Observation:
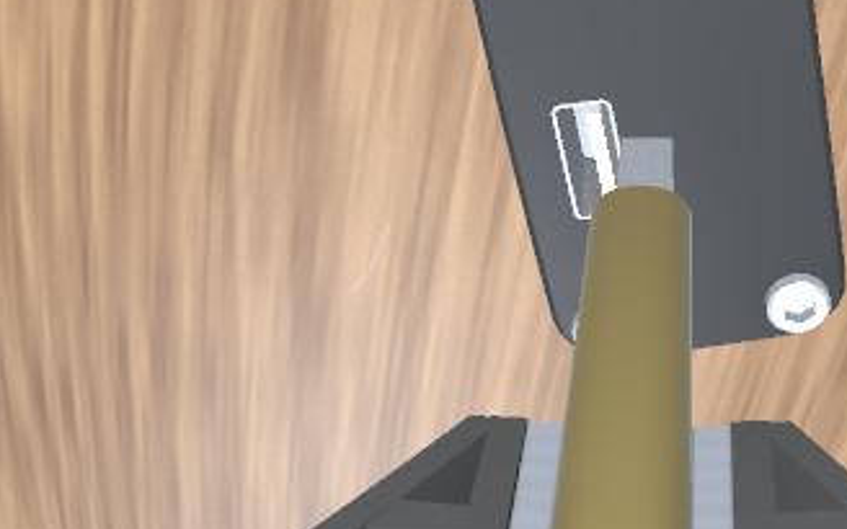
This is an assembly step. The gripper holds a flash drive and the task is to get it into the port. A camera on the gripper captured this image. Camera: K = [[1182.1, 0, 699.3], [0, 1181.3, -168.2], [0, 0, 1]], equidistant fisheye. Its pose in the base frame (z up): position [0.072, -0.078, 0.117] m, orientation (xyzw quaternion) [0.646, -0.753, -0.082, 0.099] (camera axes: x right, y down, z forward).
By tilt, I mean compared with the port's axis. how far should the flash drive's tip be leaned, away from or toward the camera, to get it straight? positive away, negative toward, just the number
+3°
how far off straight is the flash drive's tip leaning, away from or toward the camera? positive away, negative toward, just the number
-3°
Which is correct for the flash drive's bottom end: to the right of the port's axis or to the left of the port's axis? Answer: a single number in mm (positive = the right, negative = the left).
5.3
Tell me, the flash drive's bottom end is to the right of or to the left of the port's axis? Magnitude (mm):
Right, 5.3 mm
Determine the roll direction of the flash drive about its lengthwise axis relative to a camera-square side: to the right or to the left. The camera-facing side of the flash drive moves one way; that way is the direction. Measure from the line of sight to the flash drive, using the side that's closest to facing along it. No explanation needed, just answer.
Left
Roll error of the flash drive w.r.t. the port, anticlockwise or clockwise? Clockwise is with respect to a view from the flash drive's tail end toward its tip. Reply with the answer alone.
Clockwise
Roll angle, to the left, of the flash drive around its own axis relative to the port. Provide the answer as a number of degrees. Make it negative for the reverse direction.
-8
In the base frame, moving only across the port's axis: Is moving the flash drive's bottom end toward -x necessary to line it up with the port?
Yes
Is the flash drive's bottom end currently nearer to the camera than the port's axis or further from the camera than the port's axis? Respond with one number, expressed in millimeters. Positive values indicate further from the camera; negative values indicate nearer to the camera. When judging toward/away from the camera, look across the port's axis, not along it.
-3.3
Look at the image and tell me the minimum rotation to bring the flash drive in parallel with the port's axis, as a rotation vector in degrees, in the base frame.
[3, 3, 0]
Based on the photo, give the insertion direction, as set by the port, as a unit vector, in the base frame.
[0.00, 0.00, -1.00]
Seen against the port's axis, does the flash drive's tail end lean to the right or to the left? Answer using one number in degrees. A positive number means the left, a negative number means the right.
2
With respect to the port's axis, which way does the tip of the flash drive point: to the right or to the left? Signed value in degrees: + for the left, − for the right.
-2
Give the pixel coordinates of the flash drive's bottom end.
(648, 192)
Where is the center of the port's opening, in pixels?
(592, 161)
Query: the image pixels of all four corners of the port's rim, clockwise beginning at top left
(554, 109), (607, 102), (629, 210), (579, 217)
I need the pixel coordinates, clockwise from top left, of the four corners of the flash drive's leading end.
(620, 136), (672, 136), (674, 245), (625, 244)
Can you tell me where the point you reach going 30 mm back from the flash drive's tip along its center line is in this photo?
(634, 435)
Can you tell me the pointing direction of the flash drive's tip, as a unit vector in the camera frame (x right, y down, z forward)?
[0.00, -0.30, 0.95]
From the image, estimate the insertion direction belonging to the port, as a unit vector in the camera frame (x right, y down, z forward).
[-0.04, -0.25, 0.97]
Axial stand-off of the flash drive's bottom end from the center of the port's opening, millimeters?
10.6 mm
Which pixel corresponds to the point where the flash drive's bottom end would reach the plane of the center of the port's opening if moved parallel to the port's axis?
(647, 134)
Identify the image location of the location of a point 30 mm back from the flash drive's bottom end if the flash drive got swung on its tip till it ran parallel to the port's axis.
(651, 420)
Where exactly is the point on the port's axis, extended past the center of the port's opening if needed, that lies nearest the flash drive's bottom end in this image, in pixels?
(588, 220)
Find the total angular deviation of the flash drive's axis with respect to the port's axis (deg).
4°
